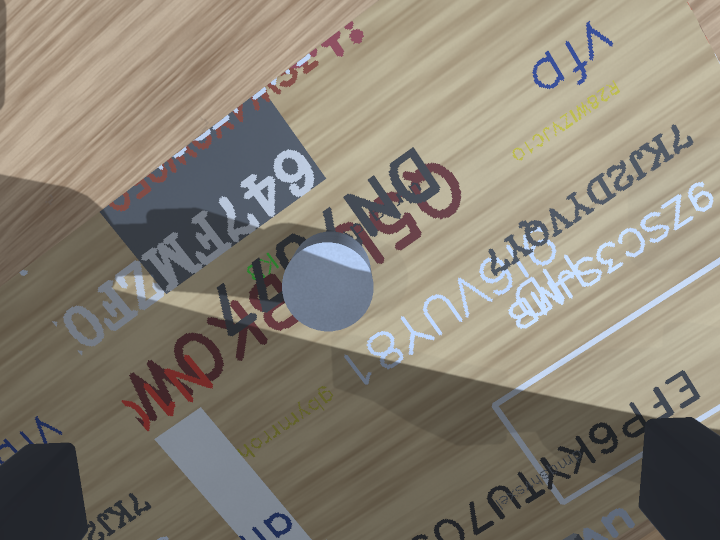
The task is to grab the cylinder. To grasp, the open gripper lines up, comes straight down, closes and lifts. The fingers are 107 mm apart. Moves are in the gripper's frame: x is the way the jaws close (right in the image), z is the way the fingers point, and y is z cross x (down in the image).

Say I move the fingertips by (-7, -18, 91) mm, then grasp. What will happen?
It's held firmly, and lifts cleanly.

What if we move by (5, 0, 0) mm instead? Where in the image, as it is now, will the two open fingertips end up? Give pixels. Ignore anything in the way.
(106, 488) and (665, 465)

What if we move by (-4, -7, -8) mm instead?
(27, 483) and (644, 457)

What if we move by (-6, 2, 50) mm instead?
(147, 390) and (525, 375)

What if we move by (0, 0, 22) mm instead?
(129, 430) and (591, 411)

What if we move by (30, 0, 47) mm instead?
(273, 381) and (657, 366)

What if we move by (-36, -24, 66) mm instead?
(59, 291) and (413, 278)
